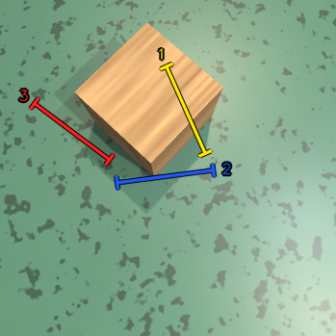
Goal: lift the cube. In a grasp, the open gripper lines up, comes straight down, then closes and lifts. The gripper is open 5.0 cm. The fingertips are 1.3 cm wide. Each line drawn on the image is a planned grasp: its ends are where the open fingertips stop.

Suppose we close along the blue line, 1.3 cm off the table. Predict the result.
It slips out as the fingers close.
